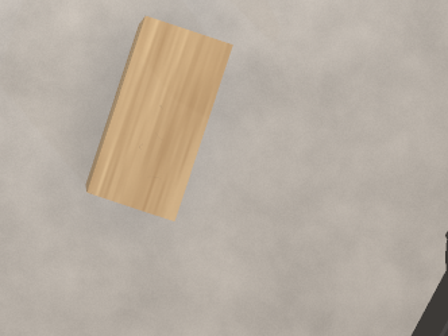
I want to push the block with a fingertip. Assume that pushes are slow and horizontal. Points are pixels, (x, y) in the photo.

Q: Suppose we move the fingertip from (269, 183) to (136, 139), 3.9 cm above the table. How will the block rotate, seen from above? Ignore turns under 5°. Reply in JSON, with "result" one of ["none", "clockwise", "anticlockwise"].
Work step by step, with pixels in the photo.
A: In the photo, it goes mostly left.
The center of mass is at (155, 118).
The push's line passes below the center of mass.
Pushing left, below the center of mass, turns it clockwise.
Answer: {"result": "clockwise"}
